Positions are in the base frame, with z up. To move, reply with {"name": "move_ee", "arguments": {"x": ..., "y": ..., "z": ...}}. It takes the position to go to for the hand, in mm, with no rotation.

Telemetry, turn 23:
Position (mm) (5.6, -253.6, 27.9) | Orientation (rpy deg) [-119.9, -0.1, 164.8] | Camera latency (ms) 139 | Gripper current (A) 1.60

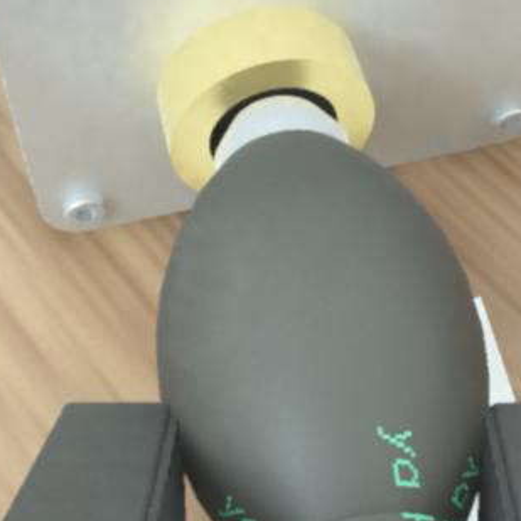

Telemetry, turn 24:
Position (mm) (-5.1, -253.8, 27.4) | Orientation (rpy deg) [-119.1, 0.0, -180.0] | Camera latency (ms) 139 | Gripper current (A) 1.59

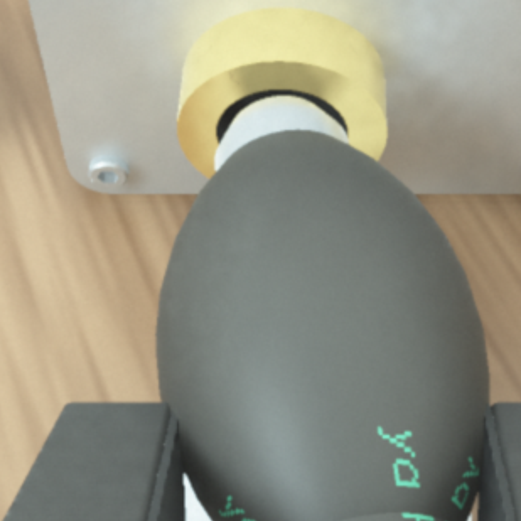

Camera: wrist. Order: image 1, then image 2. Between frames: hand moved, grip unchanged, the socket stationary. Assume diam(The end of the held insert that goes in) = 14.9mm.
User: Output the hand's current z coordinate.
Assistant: 27.4 mm
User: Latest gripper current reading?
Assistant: 1.59 A
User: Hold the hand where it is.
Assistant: {"name": "move_ee", "arguments": {"x": -5.1, "y": -253.8, "z": 27.4}}
